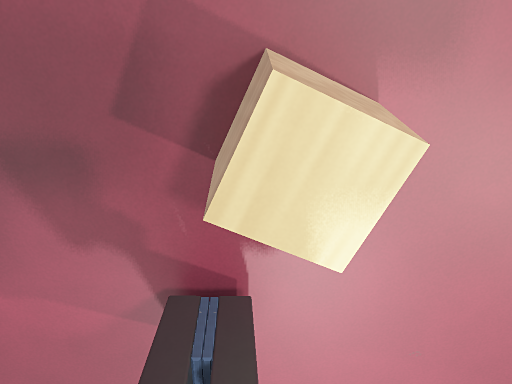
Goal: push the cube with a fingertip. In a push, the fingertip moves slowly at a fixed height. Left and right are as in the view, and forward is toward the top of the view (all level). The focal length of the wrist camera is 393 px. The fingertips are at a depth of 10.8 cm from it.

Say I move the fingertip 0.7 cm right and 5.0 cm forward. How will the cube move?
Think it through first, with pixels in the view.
The push goes from (211, 321) to (233, 147).
In the view, it goes mostly up.
The center of mass is at (301, 154). Projected to the push's height, it's at (297, 140).
The push's line passes left of the center of mass.
Pushing up, left of the center of mass, turns it clockwise.
Answer: It slides, and turns clockwise by about 15° (seen from above).
